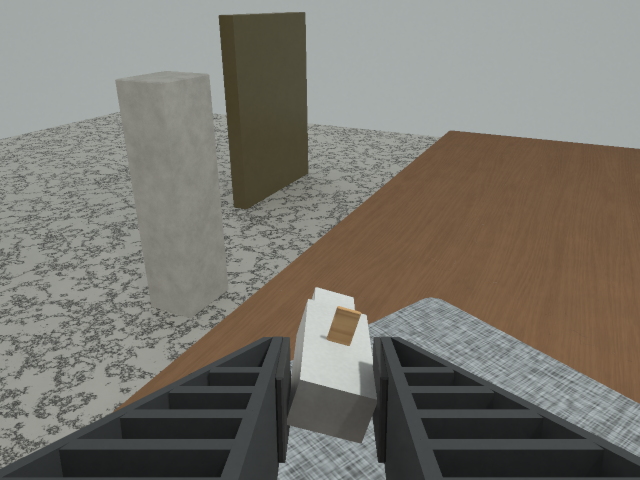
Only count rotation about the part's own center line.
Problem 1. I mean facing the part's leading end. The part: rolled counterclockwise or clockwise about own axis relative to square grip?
counterclockwise
